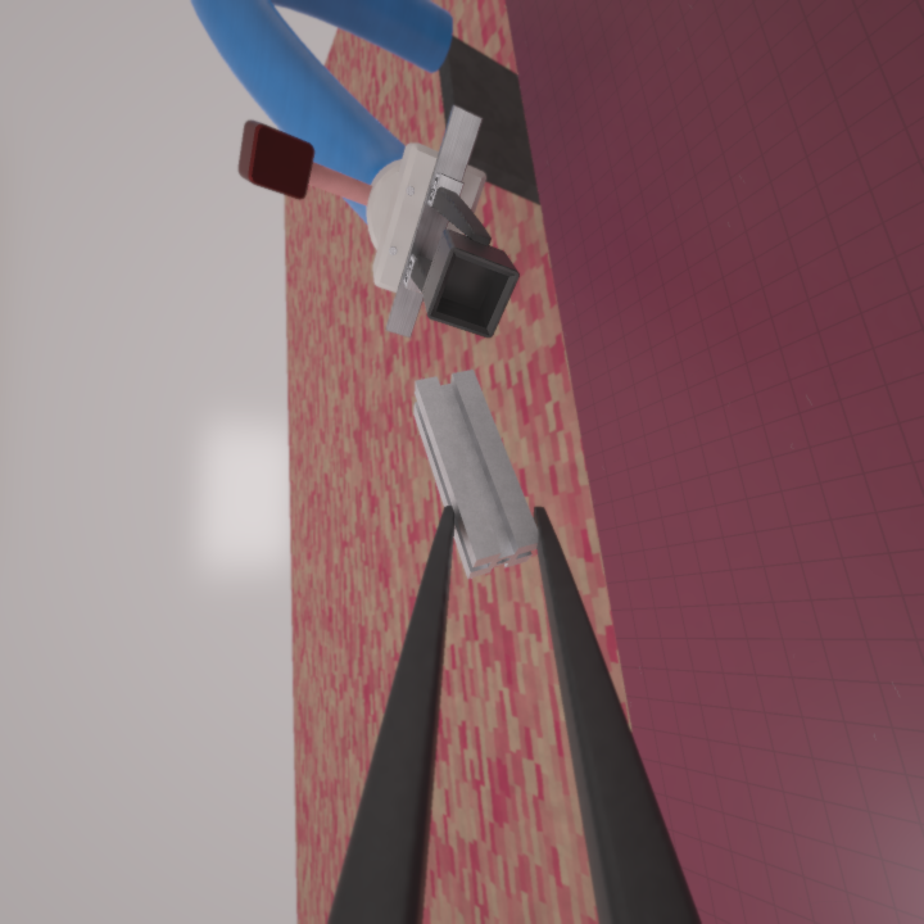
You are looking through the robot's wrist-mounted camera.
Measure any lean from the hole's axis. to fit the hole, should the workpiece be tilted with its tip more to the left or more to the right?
right

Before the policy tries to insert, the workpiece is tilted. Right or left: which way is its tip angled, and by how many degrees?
Left, 5 degrees

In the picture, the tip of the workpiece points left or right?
left

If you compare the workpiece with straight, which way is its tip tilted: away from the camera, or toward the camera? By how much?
Toward the camera, 28 degrees

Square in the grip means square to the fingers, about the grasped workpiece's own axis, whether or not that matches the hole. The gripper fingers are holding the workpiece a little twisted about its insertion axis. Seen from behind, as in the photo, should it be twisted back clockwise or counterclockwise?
Counterclockwise

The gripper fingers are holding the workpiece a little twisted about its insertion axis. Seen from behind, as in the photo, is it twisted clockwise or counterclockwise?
Clockwise

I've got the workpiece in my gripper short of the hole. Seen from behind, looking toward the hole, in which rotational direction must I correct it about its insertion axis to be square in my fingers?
Counter-clockwise

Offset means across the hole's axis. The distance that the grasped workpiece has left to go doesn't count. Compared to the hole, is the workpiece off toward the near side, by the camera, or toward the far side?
Toward the far side, 19.9 mm.

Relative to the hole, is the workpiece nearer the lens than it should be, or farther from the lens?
Farther

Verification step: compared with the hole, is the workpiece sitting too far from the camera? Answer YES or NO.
YES

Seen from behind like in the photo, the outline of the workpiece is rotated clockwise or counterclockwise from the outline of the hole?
counterclockwise

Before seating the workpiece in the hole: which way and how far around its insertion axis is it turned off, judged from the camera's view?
counterclockwise 21°

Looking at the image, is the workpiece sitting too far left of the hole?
Yes

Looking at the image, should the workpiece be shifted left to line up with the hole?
No

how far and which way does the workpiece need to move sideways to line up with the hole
19.7 mm right
